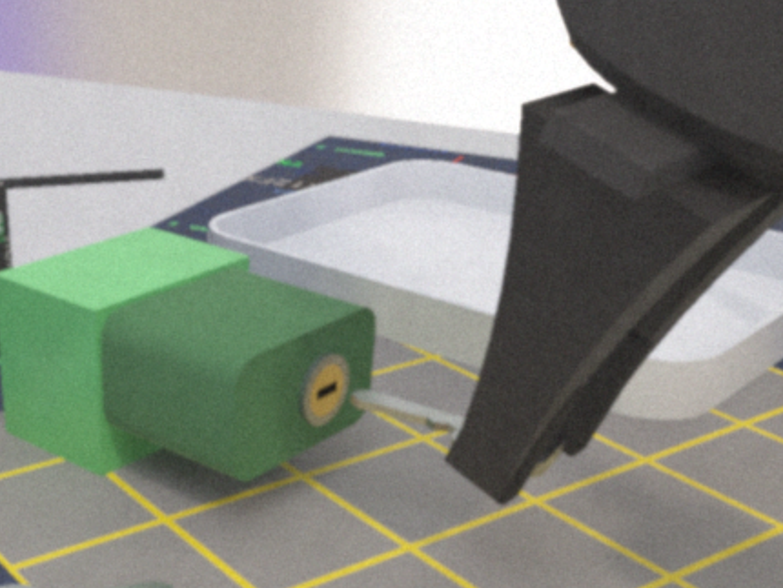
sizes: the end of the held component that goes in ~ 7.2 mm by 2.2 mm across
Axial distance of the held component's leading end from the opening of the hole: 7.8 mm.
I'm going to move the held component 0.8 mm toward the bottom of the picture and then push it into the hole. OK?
No. Tilt the held component's back end 2° toward the bottom of the picture and 9° toward the viewer, pivoting on its tip. Then make that move, and slide it straight in.
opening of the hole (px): [326, 390]
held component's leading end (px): [353, 396]
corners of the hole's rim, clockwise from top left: [317, 389], [337, 380], [336, 391], [316, 400]
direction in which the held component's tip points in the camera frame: [-0.84, -0.32, 0.44]
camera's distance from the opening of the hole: 29.9 cm
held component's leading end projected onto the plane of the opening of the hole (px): [327, 387]
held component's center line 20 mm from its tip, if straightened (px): [423, 421]
